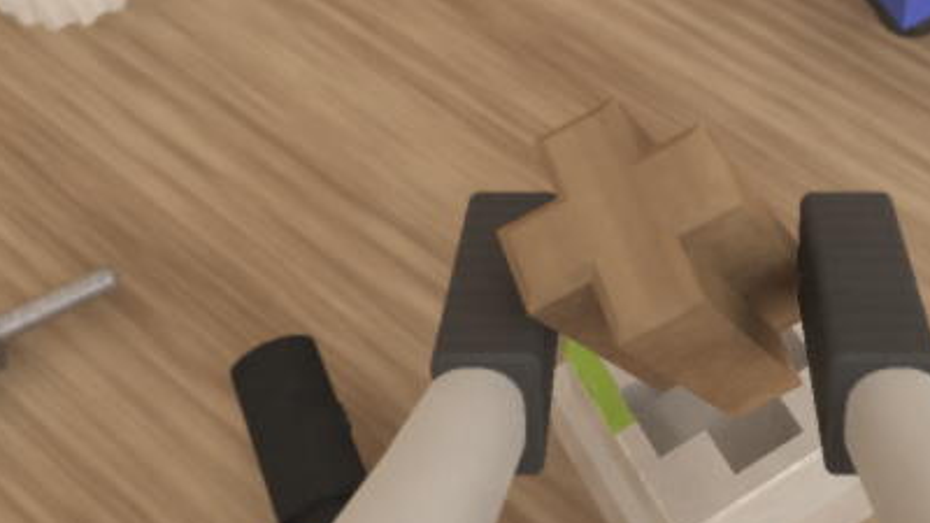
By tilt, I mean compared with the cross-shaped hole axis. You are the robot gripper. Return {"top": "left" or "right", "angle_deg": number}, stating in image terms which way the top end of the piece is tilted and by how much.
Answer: {"top": "left", "angle_deg": 14.6}

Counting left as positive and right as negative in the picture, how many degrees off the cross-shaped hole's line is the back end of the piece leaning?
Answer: 14.6°

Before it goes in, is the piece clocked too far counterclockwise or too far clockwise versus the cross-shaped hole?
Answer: clockwise

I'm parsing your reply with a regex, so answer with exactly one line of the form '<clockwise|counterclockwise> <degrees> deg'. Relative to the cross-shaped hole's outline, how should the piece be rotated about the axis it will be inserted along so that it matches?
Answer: counterclockwise 10.0 deg

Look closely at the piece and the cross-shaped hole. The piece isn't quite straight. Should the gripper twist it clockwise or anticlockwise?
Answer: anticlockwise

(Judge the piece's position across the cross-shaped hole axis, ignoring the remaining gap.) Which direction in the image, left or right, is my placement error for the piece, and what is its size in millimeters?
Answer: Right, 1.5 mm

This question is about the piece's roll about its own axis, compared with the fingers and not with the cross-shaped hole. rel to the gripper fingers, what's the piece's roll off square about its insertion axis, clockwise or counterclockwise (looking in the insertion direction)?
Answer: counterclockwise

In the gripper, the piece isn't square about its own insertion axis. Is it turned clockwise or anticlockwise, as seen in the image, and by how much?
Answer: anticlockwise, 23.5°

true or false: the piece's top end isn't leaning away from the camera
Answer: true

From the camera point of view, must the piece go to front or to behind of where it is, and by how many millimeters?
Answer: To front, 2.3 mm
